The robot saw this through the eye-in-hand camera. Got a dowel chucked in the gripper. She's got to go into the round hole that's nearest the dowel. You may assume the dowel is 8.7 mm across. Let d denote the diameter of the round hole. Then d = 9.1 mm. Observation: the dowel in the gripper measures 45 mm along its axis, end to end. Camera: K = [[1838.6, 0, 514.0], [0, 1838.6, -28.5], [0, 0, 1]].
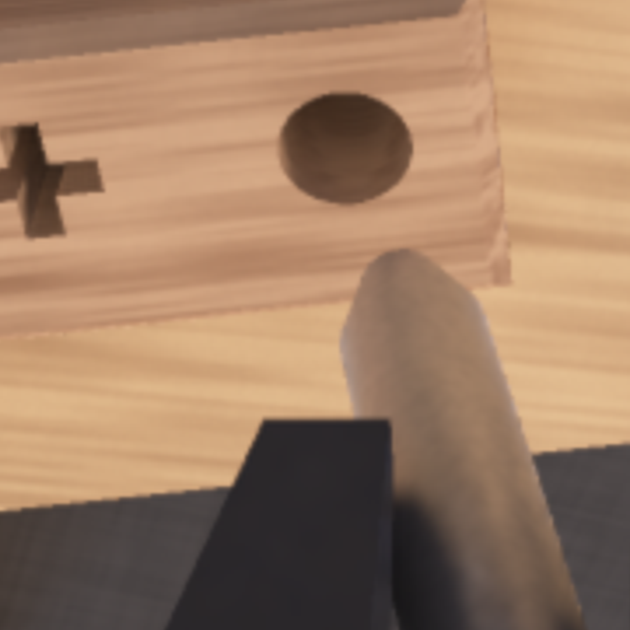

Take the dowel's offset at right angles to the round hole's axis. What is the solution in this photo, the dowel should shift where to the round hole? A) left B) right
A

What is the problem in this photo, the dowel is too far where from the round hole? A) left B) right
B

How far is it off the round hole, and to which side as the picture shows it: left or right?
3.6 mm to the right

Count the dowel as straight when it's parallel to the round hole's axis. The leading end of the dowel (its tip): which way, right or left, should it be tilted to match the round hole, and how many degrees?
Right, 9°

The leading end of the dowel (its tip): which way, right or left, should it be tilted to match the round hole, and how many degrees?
Right, 9°

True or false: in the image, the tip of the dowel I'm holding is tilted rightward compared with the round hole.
False
